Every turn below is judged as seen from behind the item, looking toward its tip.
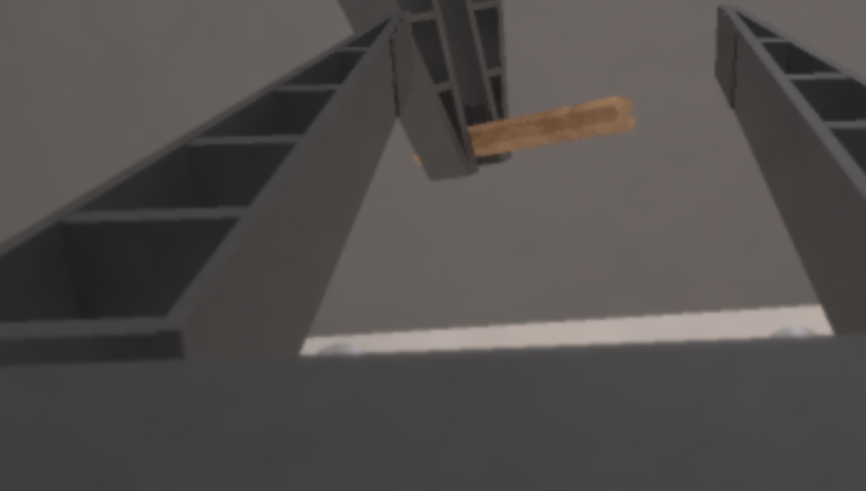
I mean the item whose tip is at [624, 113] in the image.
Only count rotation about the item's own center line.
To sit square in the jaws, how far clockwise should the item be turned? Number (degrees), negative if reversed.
-30
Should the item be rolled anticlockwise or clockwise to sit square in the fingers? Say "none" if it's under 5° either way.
Anticlockwise
